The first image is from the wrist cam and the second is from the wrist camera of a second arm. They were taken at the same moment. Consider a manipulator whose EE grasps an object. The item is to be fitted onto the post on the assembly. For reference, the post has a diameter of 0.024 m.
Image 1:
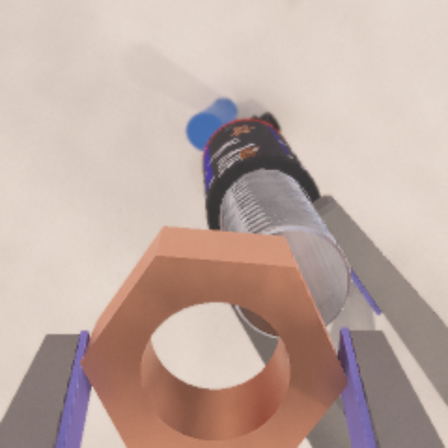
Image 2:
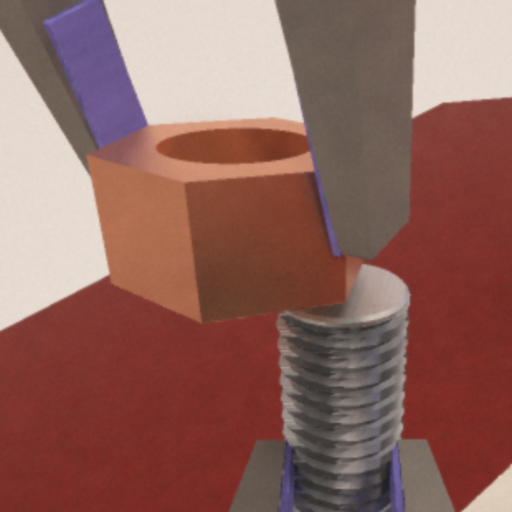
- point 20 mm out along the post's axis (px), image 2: (342, 170)
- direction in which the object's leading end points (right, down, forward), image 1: [-0.04, -0.27, 0.96]
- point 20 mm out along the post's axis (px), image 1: (305, 325)
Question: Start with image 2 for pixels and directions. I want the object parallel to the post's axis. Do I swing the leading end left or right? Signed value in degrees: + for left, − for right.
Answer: 0
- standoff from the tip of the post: 2.7 mm
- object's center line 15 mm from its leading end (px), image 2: (239, 179)
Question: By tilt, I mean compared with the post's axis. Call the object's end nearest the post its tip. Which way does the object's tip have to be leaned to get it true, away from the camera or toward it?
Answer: Away
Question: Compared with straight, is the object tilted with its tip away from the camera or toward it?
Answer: It's tilted with its tip toward the camera.
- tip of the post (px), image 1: (291, 285)
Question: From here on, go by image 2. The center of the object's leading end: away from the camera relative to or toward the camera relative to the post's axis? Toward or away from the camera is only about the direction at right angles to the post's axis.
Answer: away
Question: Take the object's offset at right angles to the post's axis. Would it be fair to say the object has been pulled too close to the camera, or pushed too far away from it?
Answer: pushed
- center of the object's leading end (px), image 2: (247, 268)
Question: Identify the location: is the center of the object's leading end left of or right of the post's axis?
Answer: left
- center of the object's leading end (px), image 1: (215, 329)
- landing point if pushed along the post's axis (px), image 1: (214, 323)
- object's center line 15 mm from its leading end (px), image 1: (215, 360)
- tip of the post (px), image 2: (342, 288)
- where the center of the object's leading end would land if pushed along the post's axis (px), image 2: (248, 282)
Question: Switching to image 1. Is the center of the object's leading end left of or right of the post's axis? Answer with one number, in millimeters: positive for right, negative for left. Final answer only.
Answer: -15.8
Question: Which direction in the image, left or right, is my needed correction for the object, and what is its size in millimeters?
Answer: Right, 15.8 mm
